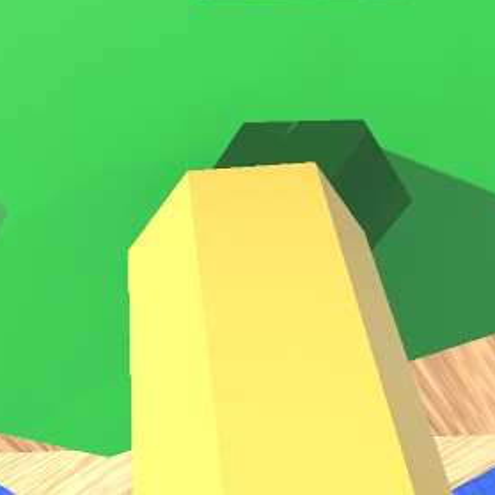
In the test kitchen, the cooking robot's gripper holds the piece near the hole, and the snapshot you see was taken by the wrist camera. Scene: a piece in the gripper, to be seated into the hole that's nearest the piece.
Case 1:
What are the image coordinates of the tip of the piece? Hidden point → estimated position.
[247, 236]
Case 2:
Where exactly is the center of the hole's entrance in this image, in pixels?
[299, 203]
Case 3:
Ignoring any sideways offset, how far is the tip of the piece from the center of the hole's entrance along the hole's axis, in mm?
8.3 mm
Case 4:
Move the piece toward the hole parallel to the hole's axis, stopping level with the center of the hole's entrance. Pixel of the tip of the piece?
[243, 204]
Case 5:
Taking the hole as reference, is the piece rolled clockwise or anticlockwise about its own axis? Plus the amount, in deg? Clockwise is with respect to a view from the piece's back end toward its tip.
1° clockwise
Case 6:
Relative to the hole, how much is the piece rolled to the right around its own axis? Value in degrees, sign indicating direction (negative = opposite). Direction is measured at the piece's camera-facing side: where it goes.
1
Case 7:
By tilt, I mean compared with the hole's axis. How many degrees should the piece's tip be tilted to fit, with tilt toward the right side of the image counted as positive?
3°
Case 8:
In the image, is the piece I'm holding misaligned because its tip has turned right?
No
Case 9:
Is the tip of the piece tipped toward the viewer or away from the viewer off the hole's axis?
toward
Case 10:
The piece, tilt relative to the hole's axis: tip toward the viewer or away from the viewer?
toward
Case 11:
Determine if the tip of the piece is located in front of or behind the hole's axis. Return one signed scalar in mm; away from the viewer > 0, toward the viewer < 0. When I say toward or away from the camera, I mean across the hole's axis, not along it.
-1.5
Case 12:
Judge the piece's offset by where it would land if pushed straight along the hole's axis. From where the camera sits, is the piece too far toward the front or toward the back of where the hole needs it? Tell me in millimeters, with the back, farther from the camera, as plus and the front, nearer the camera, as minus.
-1.5 mm
